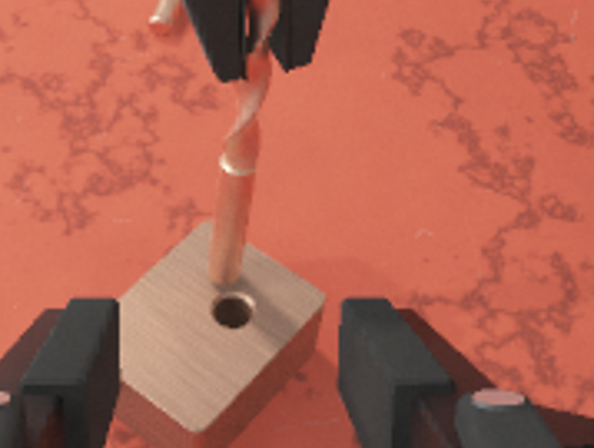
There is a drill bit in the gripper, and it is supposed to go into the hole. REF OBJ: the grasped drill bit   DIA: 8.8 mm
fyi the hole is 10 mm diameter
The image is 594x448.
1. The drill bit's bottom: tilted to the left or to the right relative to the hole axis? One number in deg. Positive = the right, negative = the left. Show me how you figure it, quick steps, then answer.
Bottom at (223, 273)
50 mm back along its center line: (242, 140)
If it were straight, that would be at (233, 144)
The difference has a component of 8.2 px to the right
At about 4.38 px/mm, that's 8.2 / 4.38 = 1.9 mm
Its rear end leans asin(1.9 / 50) = 2° that way, so its bottom points to the left
Answer: -2
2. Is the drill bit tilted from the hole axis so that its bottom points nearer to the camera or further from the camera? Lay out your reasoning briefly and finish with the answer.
If it were straight, the drill bit would be seen about 36° from end-on
It's seen about 38° from end-on
Its rear end leans 38 - 36 = 2° further from the camera, so its bottom points nearer to the camera
Answer: nearer
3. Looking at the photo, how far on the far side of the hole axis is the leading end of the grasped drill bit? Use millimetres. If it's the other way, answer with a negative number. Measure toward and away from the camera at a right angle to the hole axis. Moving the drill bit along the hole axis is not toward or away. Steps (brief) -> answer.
Bottom at (223, 273), hole at (233, 310)
Gap along the axis ≈ 1.2 mm
Pushed straight in, it lands at (223, 276)
Its miss has a component of 33.0 px further from the camera
Scale that way ≈ 3.1 px/mm
Offset = 33.0 / 3.1 = 10.6 mm
Answer: +10.6
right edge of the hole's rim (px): (252, 311)
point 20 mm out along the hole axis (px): (237, 264)
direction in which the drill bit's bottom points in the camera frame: [-0.07, 0.58, 0.81]
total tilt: 3 degrees
